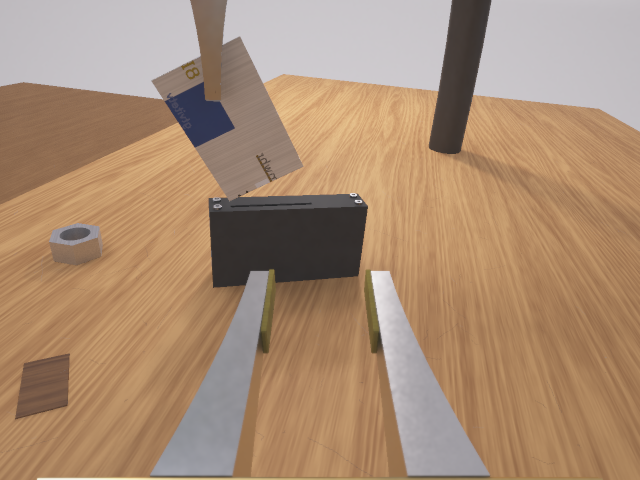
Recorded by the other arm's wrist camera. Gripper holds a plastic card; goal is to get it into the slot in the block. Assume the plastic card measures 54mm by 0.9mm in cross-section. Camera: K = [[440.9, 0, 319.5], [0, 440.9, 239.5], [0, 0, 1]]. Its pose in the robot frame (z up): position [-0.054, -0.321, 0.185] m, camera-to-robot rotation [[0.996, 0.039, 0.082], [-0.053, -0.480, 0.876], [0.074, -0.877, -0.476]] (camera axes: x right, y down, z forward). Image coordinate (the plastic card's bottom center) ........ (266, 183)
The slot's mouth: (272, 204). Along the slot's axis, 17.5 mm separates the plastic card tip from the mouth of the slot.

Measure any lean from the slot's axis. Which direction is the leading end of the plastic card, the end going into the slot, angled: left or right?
right
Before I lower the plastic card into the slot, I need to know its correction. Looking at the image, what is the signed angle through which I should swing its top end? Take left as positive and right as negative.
-27°
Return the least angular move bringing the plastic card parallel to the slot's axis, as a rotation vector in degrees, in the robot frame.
[-10, 27, 0]
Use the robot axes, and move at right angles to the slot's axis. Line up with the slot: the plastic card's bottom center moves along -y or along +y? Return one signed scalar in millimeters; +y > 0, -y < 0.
+5.8
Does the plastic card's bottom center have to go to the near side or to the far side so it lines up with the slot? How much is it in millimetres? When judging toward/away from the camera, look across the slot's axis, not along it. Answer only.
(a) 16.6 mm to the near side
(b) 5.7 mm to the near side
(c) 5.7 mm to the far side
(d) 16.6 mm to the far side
c
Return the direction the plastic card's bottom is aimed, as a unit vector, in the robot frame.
[0.45, 0.16, -0.88]
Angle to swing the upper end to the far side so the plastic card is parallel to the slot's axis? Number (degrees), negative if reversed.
+9
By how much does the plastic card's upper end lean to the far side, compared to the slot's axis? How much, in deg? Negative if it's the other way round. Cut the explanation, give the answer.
-9
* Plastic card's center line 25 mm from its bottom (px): (248, 152)
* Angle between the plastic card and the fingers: 29 deg
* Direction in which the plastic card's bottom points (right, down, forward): [0.37, 0.71, 0.60]
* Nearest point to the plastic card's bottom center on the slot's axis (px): (272, 181)
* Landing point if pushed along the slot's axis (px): (266, 208)
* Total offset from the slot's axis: 7.1 mm
